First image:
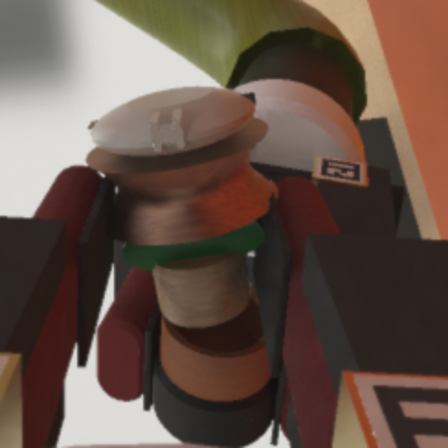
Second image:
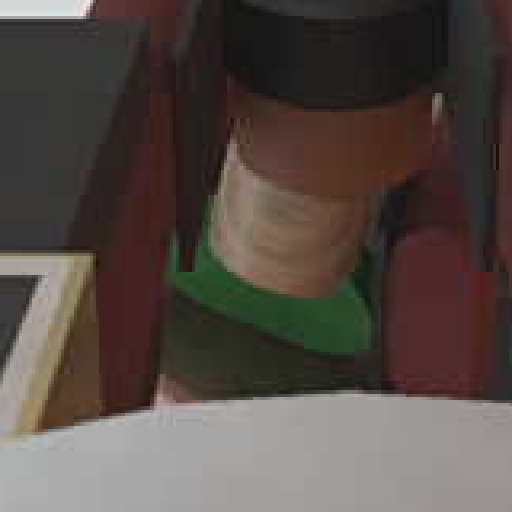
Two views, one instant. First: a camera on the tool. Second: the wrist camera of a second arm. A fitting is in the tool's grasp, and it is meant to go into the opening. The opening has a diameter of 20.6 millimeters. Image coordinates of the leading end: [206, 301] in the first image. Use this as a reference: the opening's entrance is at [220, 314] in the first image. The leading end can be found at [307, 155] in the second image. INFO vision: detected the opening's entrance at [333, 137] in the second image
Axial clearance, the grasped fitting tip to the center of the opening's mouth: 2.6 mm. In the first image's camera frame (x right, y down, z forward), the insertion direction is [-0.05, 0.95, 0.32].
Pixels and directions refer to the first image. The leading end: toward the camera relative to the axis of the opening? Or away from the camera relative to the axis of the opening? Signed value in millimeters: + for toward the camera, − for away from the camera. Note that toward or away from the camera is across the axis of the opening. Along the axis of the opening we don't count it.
-0.5

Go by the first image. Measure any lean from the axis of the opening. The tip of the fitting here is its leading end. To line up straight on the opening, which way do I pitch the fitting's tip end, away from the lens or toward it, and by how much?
Away from the lens, 7°

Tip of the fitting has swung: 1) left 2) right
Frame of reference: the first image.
2

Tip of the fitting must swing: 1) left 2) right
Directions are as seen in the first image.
1

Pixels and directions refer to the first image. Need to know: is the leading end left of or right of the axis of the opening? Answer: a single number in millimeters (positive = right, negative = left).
-3.3

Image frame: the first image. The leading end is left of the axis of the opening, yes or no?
yes

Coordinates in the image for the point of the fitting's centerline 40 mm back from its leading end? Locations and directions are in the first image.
[174, 125]

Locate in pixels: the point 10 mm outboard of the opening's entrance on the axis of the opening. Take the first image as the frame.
[223, 275]

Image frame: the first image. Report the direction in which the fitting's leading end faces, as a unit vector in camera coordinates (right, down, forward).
[0.17, 0.97, 0.18]

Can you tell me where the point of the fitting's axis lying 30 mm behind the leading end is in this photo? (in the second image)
[250, 361]

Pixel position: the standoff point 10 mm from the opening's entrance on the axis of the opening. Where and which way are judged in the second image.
[332, 207]

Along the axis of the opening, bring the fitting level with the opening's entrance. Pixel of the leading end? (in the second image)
[307, 137]

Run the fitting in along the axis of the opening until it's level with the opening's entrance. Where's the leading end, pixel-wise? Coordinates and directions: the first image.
[205, 311]

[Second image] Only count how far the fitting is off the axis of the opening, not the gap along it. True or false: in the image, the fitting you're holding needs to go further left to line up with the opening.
False

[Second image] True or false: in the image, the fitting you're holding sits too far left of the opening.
True
